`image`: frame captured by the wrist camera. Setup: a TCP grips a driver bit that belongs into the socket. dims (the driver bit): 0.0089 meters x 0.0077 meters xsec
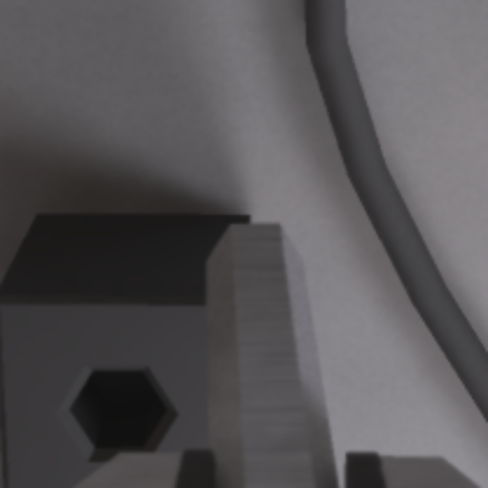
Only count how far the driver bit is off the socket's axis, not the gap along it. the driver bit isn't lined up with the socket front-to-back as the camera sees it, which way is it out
forward, toward the camera
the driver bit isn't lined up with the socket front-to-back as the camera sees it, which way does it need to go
back, away from the camera
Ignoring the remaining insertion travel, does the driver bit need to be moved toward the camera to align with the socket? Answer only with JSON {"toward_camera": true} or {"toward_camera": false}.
{"toward_camera": false}
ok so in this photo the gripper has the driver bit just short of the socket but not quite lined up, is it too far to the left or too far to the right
too far to the right
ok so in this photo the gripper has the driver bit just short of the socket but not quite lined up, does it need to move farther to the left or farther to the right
farther to the left
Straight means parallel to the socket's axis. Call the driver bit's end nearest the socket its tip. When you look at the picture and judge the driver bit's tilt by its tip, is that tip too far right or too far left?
The tip is too far left.
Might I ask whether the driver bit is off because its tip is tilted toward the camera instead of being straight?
Yes
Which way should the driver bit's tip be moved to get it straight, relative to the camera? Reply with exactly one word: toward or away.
away
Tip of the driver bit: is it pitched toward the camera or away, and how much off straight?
Toward, 8°
